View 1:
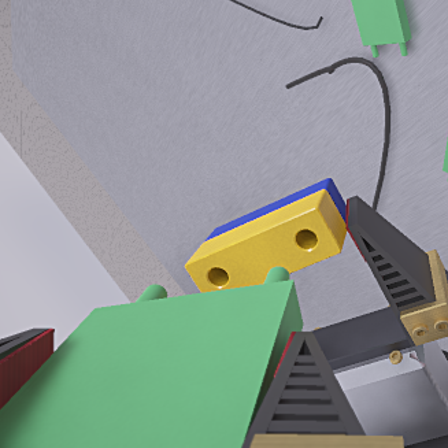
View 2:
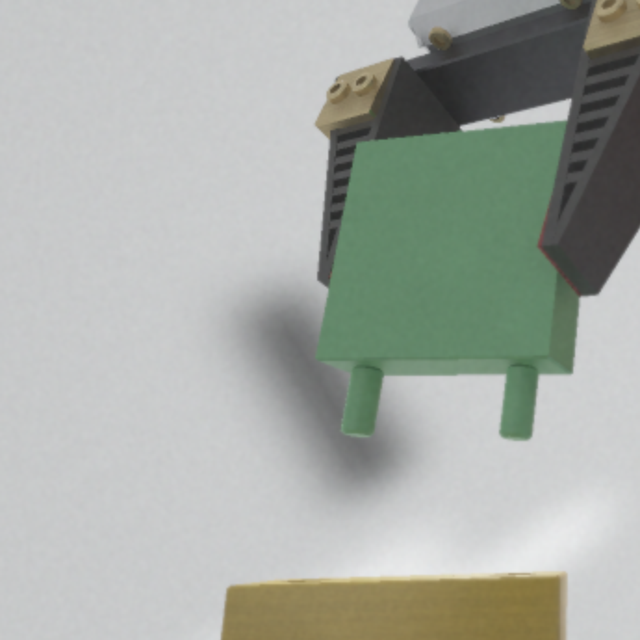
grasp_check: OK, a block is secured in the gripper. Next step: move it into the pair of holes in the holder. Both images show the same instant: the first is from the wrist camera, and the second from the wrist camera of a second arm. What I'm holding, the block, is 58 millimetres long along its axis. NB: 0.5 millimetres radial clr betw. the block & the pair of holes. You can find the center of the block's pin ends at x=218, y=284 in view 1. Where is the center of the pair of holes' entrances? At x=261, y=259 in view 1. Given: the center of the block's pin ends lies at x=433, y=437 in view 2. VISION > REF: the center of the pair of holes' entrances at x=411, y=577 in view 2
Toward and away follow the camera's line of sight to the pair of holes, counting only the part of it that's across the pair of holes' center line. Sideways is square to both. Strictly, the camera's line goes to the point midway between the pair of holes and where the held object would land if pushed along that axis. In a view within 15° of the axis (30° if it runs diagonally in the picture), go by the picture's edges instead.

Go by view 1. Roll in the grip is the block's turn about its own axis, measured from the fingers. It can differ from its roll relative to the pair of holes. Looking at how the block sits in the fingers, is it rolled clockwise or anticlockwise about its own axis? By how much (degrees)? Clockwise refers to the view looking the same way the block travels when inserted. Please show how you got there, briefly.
Across its leading end, its midline runs from x=147, y=294 to x=289, y=273
Square in the fingers, that would run from x=144, y=283 to x=291, y=285
So it's rolled about 10° anticlockwise
Final answer: anticlockwise, 10°

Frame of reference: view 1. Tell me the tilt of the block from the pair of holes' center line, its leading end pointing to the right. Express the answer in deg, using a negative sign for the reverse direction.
-2

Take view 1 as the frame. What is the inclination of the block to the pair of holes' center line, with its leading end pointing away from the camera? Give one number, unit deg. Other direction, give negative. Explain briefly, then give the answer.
Leading end at x=218, y=284
30 mm back along its center line: x=168, y=370
If it were straight, that would be at x=157, y=375
The difference has a component of 9.3 px nearer to the camera
At about 4.03 px/mm, that's 9.3 / 4.03 = 2.3 mm
Its rear end leans asin(2.3 / 30) = 4° that way, so its leading end points further from the camera
Final answer: +4

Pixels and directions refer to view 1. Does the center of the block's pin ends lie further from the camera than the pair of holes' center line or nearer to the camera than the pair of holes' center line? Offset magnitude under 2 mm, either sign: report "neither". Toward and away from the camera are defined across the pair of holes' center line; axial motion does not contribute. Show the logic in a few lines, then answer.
View 1: leading end at x=218, y=284, pair of holes at x=261, y=259
View 2: leading end at x=433, y=437, pair of holes at x=411, y=577
Let g be the gap along the axis, d the offset away from view 1's camera, and s the offset to the right in view 1
s ≈ -6.5 mm
In view 1 it looks 10.1 mm out along the axis: 0.59 g + 0.81 d + 0.03 s = 10.1
In view 2 it looks 23.7 mm out along the axis: 1.0 g - 0.01 d - 0.04 s = 23.7
Solving: g = 23.4 mm, d = -4.3 mm
Final answer: nearer

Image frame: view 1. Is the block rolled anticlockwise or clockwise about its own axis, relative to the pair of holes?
clockwise

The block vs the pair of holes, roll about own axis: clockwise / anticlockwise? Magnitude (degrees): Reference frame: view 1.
clockwise, 17°
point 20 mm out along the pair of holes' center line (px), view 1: x=237, y=300
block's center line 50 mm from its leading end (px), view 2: x=469, y=183
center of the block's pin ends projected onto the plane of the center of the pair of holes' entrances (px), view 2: x=426, y=574
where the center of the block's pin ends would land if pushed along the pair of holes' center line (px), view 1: x=248, y=237
